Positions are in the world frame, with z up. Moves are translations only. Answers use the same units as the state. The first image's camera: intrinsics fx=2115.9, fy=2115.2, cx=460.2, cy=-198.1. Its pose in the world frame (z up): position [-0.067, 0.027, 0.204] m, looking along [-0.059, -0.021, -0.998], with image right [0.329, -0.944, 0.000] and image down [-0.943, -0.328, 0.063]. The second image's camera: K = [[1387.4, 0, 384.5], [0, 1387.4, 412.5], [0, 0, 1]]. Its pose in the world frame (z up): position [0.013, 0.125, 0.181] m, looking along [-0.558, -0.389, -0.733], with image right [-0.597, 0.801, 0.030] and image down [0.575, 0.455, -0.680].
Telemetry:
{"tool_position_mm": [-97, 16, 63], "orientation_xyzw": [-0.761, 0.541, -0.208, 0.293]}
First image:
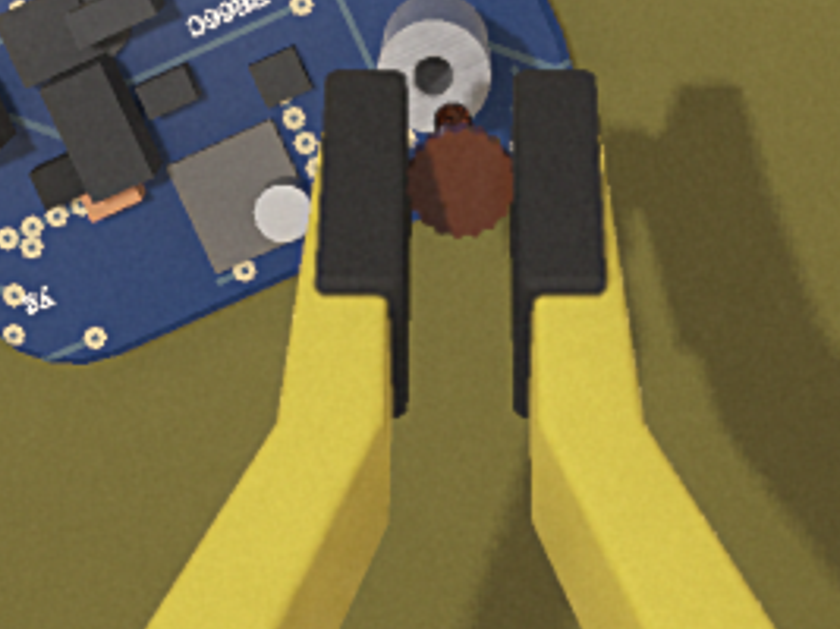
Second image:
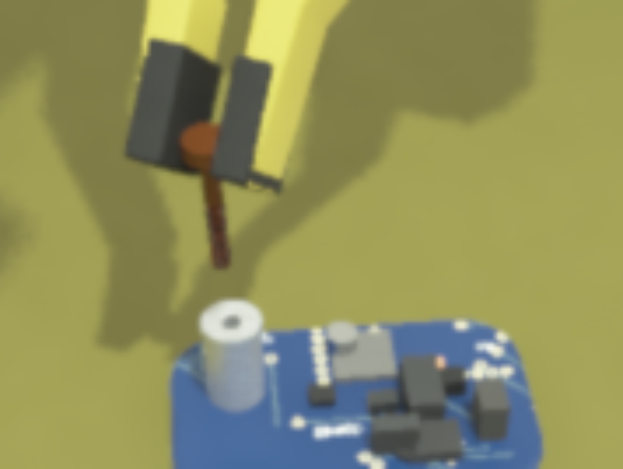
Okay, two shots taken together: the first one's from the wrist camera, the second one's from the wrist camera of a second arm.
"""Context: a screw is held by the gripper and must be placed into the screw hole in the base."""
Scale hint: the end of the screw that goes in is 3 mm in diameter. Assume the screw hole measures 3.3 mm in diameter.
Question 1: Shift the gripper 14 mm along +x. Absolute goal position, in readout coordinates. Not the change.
[-83, 16, 63]

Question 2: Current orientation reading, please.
[-0.761, 0.541, -0.208, 0.293]
